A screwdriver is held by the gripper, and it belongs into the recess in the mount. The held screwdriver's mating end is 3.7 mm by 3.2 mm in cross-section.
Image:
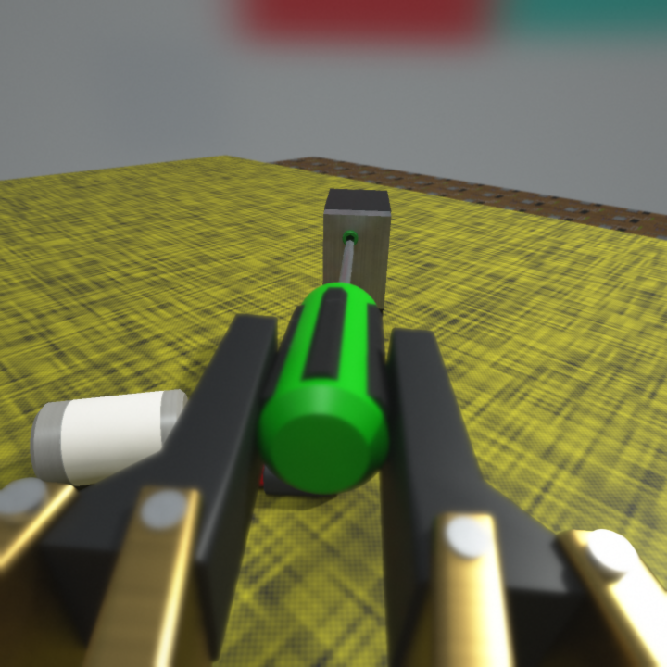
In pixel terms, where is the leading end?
(349, 244)
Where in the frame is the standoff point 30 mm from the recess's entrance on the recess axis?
(348, 262)
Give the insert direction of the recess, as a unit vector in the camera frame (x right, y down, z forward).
[0.06, -0.49, 0.87]
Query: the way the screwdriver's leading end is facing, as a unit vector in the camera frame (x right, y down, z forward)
[0.06, -0.42, 0.91]
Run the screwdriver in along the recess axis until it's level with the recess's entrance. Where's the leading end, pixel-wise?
(350, 237)
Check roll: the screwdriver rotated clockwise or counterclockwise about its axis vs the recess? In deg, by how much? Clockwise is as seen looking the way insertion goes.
Hard to tell from this view: probably between 26° clockwise and 2° counterclockwise. A closer look or another angle would help.
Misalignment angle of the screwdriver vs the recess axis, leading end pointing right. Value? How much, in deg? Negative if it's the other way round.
1
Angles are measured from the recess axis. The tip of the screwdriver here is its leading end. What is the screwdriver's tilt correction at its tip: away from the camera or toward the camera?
The tip needs 4° toward the camera.
